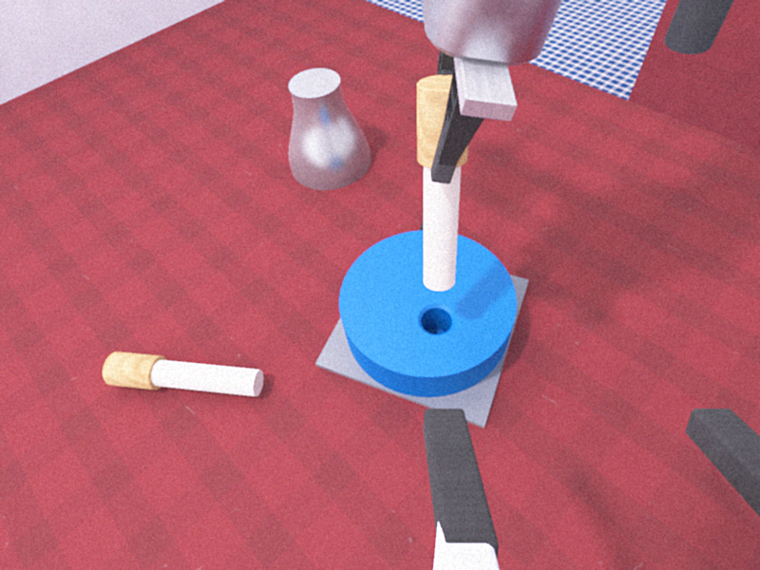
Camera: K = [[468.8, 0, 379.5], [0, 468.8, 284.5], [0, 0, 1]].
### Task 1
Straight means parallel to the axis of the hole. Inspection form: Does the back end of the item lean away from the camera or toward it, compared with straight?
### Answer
The back end leans 16° away from the camera.

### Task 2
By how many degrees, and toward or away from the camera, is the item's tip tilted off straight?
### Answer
16 degrees, toward the camera.

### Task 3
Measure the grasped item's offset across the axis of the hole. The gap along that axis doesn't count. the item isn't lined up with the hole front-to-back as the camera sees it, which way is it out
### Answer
forward, toward the camera

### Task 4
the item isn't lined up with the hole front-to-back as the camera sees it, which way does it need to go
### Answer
back, away from the camera

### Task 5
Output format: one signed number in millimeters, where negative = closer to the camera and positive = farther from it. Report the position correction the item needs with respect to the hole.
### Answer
3.4
